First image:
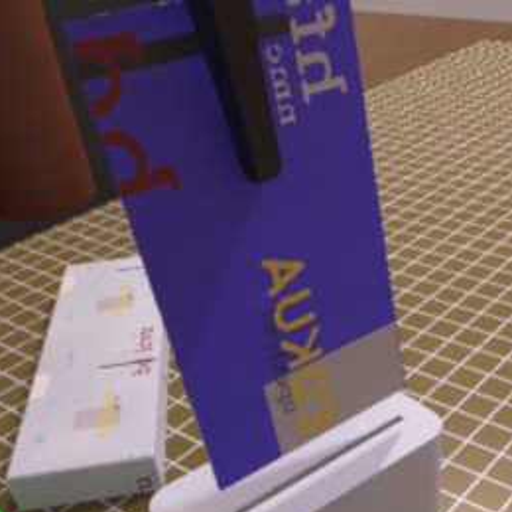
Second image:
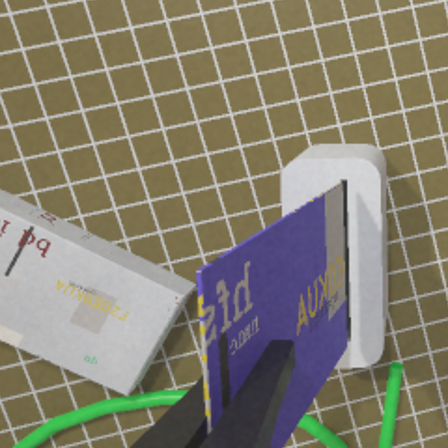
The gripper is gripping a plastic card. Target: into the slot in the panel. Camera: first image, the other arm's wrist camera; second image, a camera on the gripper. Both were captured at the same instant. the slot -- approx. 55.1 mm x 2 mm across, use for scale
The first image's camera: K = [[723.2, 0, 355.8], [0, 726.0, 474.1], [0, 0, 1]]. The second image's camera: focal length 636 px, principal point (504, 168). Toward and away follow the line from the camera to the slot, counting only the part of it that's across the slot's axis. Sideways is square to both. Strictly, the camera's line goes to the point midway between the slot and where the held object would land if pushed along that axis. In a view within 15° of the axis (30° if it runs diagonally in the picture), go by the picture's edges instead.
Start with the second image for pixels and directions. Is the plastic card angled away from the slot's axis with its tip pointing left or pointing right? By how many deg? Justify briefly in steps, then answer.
Tip at (343, 266)
50 mm back along its center line: (283, 332)
If it were straight, that would be at (320, 332)
The difference has a component of 35.0 px left
At about 4.32 px/mm, that's 35.0 / 4.32 = 8.1 mm
Its rear end leans asin(8.1 / 50) = 9° that way, so its tip points right
Answer: right, 9°

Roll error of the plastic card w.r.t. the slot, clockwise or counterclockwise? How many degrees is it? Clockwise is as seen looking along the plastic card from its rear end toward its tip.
0°
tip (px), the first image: (319, 435)
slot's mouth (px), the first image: (316, 466)
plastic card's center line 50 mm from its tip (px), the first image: (268, 214)
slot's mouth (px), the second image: (345, 262)
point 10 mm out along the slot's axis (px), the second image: (342, 272)
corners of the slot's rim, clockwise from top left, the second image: (340, 181), (346, 181), (350, 340), (344, 340)
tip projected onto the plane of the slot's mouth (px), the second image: (346, 258)
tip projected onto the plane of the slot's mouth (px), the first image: (322, 464)

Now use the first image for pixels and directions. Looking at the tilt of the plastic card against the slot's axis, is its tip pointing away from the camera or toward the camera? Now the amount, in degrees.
toward, 8°
